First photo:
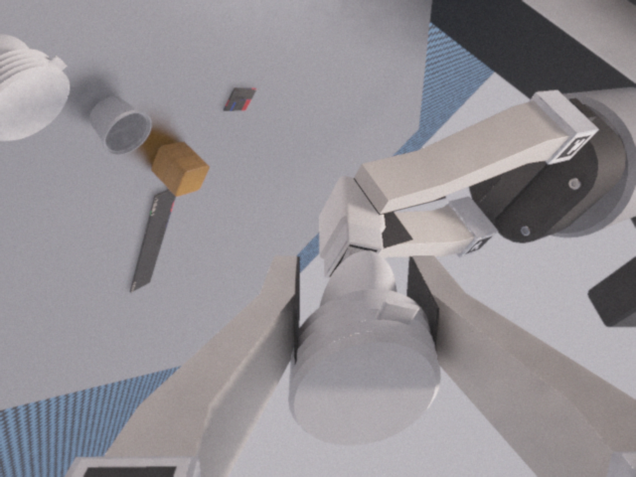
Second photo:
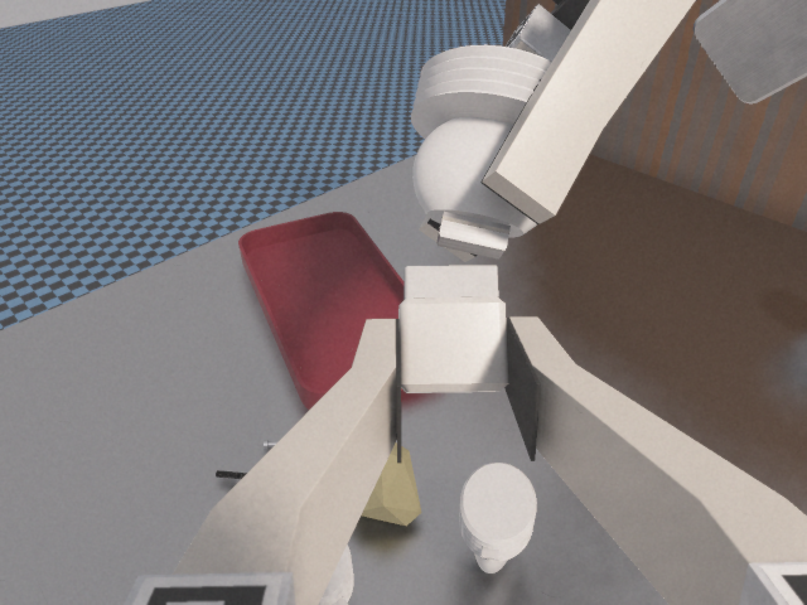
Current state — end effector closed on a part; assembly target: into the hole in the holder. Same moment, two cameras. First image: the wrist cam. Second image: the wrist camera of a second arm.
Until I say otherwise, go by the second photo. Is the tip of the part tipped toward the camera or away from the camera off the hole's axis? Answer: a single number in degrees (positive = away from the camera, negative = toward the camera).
-6
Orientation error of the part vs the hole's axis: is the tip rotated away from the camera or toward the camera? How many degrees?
toward, 6°
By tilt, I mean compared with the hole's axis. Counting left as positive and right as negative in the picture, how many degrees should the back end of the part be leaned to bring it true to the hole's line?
12°
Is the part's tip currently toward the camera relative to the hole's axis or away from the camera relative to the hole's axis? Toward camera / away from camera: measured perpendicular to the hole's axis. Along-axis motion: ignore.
away
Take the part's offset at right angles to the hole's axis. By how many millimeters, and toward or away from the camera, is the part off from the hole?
4.0 mm away from the camera.
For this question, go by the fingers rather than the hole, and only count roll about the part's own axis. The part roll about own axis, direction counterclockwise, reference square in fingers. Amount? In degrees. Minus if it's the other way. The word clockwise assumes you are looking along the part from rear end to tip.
-17
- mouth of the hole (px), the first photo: [352, 263]
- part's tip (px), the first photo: [350, 268]
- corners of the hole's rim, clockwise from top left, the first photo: [350, 244], [376, 250], [354, 281], [330, 276]
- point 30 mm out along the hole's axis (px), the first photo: [358, 344]
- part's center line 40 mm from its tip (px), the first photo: [360, 370]
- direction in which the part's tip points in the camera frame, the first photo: [-0.01, -0.60, 0.80]
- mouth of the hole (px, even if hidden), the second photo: [449, 271]
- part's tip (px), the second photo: [470, 248]
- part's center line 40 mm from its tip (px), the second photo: [496, 112]
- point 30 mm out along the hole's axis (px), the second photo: [445, 157]
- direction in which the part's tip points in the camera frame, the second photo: [-0.21, 0.95, -0.25]
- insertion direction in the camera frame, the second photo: [0.02, 0.98, -0.17]
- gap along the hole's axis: 6.7 mm
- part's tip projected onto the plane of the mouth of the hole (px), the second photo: [471, 273]
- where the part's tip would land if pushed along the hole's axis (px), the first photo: [349, 251]
